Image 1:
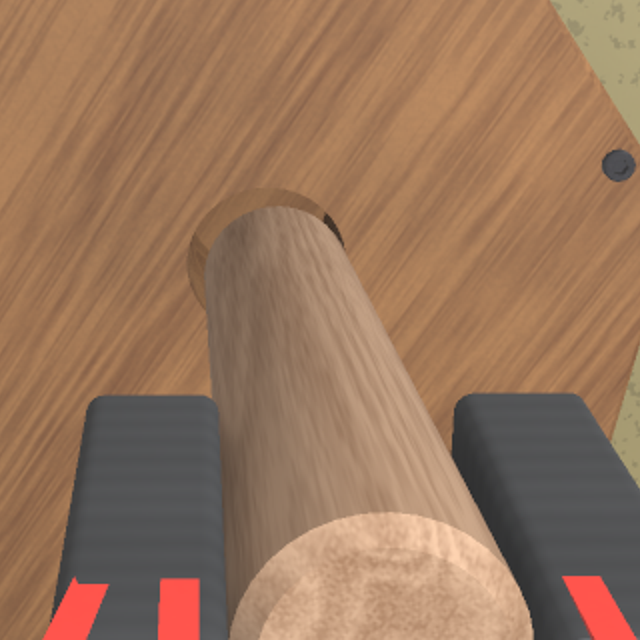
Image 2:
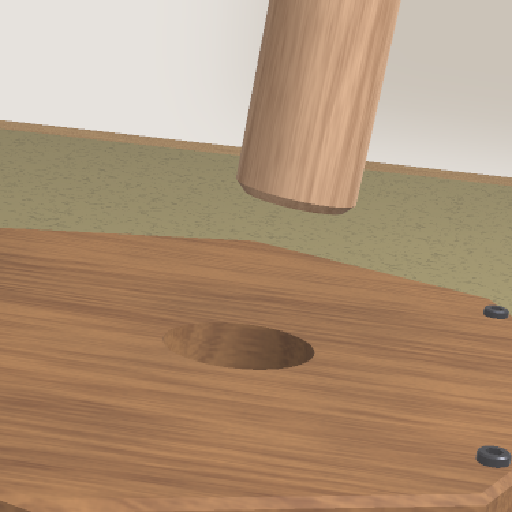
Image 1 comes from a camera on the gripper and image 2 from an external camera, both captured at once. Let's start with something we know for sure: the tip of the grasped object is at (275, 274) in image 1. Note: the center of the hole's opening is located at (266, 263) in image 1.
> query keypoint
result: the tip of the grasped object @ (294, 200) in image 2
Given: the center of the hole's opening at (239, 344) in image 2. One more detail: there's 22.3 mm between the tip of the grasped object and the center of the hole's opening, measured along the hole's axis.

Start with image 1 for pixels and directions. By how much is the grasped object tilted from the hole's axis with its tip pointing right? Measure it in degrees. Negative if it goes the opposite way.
-1

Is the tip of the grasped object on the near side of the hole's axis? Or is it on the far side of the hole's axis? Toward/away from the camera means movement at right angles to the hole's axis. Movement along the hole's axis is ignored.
Near side

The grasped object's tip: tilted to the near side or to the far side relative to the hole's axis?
Far side

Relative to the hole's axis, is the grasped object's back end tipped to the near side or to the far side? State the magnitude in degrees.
6 deg to the near side
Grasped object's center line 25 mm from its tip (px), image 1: (292, 333)
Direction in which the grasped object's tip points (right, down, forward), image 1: [-0.01, -0.17, 0.99]
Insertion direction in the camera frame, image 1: [-0.01, -0.28, 0.96]
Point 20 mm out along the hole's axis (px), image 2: (250, 215)
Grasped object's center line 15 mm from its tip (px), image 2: (315, 99)
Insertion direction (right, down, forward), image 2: [-0.13, 0.91, 0.39]
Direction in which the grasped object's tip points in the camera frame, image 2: [-0.23, 0.91, 0.34]
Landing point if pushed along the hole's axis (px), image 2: (280, 343)
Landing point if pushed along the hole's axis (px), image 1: (265, 217)

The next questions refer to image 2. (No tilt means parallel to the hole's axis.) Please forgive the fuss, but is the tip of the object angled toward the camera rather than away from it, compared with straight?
Yes

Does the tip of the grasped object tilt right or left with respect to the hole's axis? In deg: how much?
6 deg left
